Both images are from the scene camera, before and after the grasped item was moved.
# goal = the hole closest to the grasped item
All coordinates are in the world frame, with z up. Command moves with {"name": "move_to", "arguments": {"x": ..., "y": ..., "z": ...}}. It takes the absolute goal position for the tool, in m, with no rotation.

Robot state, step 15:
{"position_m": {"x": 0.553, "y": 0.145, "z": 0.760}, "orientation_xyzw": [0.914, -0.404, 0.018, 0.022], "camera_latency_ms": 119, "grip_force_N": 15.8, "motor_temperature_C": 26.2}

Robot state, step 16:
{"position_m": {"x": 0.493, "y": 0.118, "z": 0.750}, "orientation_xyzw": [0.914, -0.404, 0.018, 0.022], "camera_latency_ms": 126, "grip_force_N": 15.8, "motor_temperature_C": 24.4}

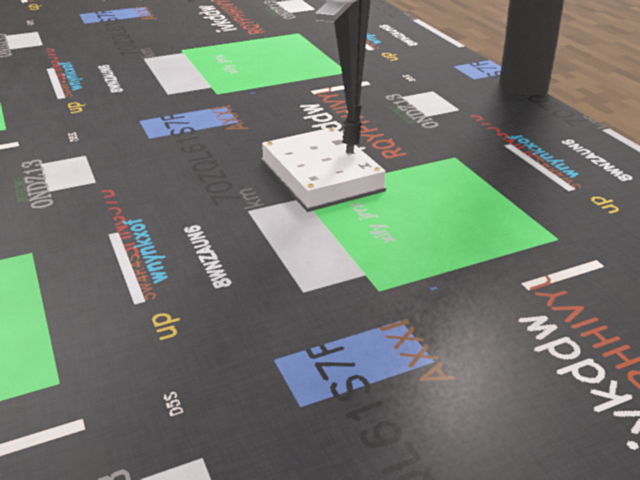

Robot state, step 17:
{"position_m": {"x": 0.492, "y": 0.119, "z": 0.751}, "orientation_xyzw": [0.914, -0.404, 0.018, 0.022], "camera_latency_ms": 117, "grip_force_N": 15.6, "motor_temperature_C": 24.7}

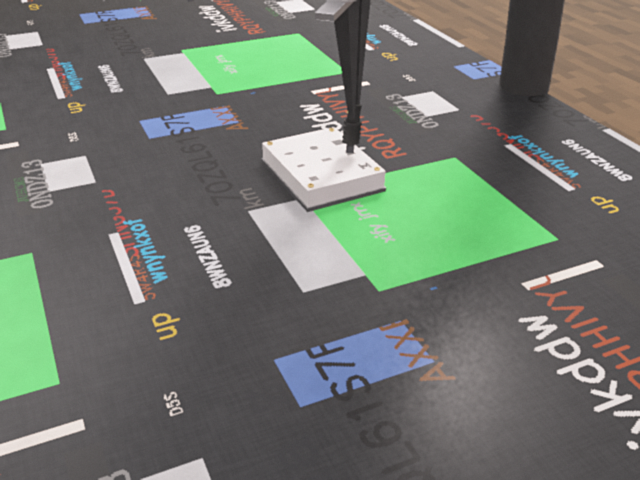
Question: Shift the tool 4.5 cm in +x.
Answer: {"name": "move_to", "arguments": {"x": 0.537, "y": 0.119, "z": 0.751}}
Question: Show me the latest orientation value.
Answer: [0.914, -0.404, 0.018, 0.022]
